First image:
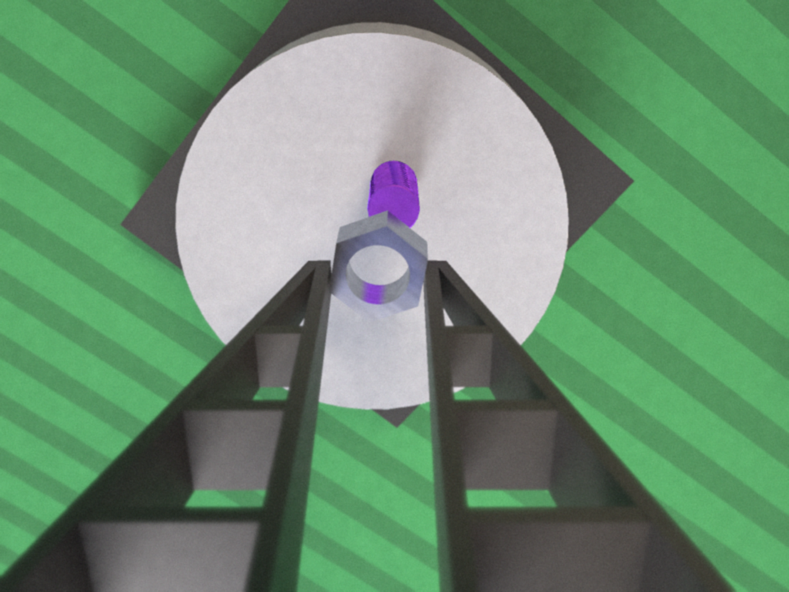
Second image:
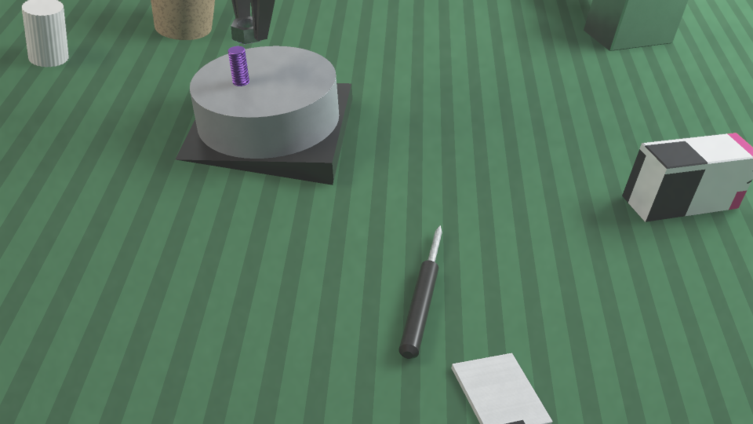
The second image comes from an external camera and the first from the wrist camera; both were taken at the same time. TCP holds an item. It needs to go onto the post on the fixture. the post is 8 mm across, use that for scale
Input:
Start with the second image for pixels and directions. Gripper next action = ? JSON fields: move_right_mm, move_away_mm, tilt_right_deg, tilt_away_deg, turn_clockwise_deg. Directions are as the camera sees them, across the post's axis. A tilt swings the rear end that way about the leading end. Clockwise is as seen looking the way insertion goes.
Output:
{"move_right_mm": -6.0, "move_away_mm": -0.4, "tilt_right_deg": -3, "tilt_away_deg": 0, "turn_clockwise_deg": 0}
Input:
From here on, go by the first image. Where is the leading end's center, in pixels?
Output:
(379, 257)
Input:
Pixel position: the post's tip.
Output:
(393, 210)
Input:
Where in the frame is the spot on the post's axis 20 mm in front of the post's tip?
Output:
(393, 253)
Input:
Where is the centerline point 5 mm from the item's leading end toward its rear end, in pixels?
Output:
(378, 270)
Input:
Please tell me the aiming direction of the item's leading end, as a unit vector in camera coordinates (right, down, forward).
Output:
[0.02, -0.42, 0.91]
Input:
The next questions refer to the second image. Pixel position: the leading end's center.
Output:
(248, 37)
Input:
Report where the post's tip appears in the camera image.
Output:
(236, 49)
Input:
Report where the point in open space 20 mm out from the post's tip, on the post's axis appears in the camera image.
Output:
(229, 7)
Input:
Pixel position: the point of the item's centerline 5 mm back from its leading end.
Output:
(247, 26)
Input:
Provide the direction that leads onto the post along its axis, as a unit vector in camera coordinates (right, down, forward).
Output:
[0.04, 0.80, 0.60]
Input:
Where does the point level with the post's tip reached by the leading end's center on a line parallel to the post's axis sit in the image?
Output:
(249, 47)
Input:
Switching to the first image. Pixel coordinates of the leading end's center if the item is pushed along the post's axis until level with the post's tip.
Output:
(380, 246)
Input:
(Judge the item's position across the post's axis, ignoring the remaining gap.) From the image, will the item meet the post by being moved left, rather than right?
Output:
No
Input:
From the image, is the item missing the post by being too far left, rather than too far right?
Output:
Yes
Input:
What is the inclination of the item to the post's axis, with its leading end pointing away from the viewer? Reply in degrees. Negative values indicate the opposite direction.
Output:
-3
